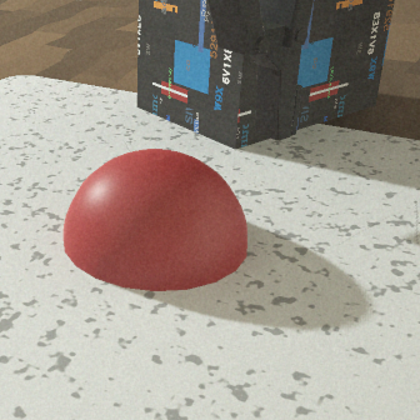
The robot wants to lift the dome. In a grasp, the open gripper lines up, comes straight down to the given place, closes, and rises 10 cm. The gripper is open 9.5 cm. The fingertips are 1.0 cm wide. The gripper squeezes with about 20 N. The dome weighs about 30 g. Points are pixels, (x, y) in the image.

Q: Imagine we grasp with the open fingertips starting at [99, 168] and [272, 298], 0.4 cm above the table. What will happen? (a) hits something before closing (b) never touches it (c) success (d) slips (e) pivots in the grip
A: c
